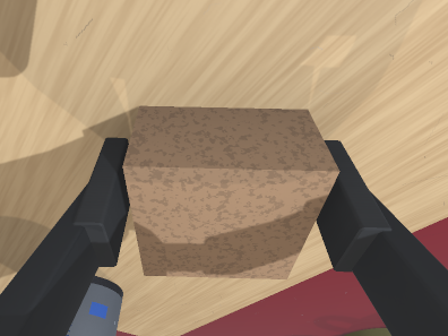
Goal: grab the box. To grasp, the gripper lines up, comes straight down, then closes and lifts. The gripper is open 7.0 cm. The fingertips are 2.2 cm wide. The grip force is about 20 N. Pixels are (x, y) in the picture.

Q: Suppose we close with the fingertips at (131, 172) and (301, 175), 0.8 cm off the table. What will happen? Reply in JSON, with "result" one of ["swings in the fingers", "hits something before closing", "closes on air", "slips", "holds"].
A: {"result": "holds"}
